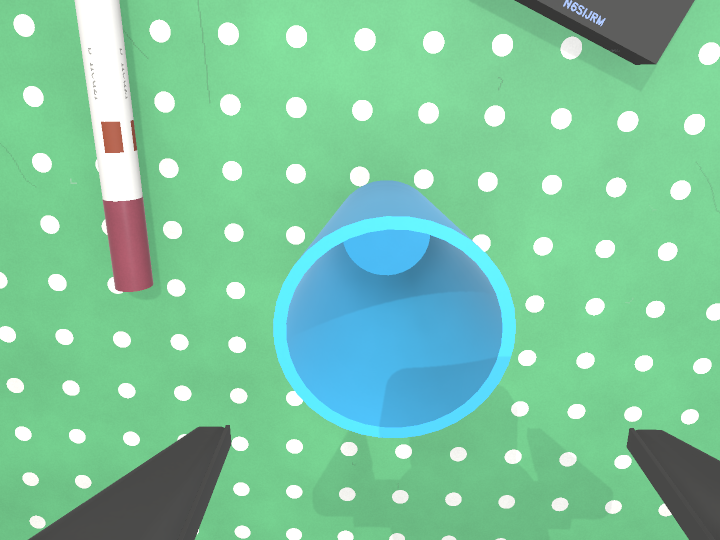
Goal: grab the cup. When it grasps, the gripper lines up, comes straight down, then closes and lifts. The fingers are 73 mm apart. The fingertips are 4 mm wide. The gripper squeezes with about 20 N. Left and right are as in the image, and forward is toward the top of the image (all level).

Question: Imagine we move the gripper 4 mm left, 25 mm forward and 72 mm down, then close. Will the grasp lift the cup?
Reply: No.
